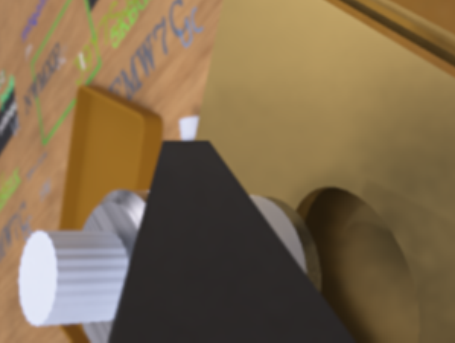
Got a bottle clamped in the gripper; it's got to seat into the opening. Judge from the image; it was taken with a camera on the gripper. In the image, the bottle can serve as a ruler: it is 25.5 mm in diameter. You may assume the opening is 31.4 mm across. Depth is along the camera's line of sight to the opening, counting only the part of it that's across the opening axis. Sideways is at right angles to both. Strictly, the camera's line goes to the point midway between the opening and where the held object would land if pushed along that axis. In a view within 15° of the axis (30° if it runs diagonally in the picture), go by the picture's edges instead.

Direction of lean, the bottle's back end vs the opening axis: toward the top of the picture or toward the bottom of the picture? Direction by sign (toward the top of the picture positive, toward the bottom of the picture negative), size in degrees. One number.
+7.4
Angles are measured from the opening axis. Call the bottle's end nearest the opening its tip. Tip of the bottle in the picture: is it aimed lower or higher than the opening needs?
lower
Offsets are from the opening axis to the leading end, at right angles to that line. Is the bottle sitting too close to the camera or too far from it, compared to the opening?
Too far
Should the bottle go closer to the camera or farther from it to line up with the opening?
Closer
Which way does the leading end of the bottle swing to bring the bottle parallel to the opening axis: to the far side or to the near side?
Near side
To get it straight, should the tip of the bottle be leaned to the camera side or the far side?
Lean it 11.1° to the camera side.
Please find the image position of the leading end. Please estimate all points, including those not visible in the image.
[275, 269]
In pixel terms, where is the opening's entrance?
[346, 280]
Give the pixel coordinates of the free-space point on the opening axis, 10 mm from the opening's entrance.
[300, 292]
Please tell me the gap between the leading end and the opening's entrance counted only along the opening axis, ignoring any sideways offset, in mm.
7 mm
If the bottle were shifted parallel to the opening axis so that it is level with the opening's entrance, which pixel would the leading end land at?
[303, 262]
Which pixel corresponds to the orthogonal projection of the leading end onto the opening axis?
[316, 288]
